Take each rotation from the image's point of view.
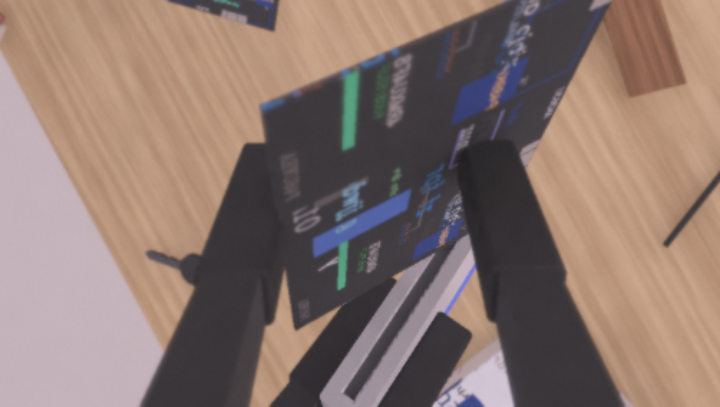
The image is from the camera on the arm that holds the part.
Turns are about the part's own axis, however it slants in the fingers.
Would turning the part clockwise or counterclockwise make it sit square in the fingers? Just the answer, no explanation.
clockwise

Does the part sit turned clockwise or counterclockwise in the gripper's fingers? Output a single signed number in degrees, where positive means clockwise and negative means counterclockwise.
-29
